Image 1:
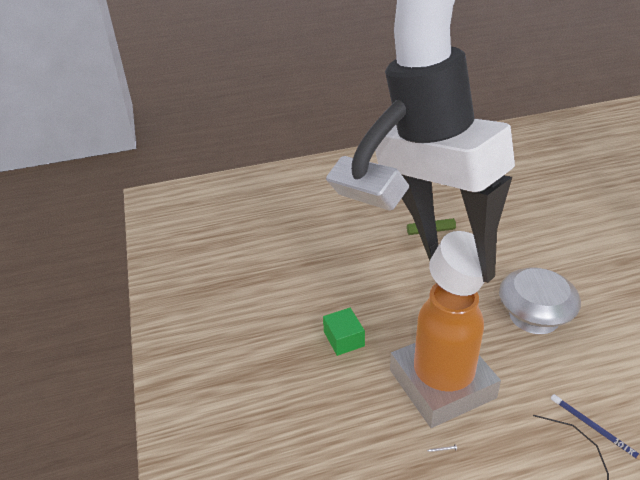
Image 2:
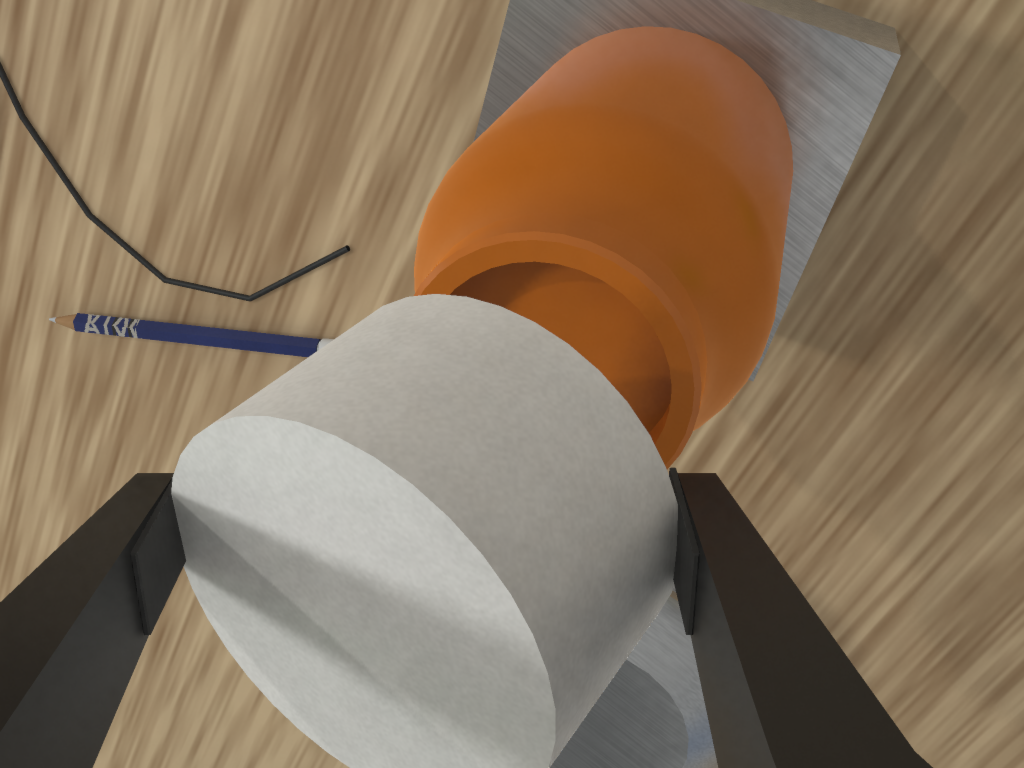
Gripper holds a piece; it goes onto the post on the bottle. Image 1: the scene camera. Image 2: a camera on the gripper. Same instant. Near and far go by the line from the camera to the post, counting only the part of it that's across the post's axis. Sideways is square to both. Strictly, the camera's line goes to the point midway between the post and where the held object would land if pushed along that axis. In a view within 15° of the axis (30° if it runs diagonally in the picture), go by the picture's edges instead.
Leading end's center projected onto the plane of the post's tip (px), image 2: (548, 372)
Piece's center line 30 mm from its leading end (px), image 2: (354, 618)
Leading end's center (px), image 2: (493, 481)
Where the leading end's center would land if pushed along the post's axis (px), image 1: (452, 295)
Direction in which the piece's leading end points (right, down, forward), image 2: [0.53, -0.47, 0.70]
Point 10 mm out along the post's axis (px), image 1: (455, 288)

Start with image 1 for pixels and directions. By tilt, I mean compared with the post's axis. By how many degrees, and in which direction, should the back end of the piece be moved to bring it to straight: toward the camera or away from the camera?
6°, away from the camera
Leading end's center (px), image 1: (455, 272)
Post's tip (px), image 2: (543, 381)
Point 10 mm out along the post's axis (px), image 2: (528, 411)

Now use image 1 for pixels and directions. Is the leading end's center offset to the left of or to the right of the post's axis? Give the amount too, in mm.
Left, 1.6 mm

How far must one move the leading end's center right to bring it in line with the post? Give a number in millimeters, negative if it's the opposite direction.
1.6

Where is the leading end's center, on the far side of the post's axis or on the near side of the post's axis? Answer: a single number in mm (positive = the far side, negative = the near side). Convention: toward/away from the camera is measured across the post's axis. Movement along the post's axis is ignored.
-1.1

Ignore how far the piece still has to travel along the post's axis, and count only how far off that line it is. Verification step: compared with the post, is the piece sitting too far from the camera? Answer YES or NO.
NO
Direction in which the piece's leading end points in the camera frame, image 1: [-0.22, 0.64, 0.73]
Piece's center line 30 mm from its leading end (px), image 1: (467, 254)
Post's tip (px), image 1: (454, 295)

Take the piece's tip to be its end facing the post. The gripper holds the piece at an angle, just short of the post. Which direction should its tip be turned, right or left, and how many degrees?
Right, 17 degrees

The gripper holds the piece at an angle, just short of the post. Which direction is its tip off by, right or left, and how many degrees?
Left, 17 degrees

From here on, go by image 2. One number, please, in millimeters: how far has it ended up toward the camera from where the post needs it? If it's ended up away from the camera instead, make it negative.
+2.0 mm

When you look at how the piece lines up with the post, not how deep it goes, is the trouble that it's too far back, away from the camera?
No

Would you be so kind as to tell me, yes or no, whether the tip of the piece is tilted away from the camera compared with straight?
No

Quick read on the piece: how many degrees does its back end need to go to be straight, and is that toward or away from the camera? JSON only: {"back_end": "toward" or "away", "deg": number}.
{"back_end": "toward", "deg": 11}
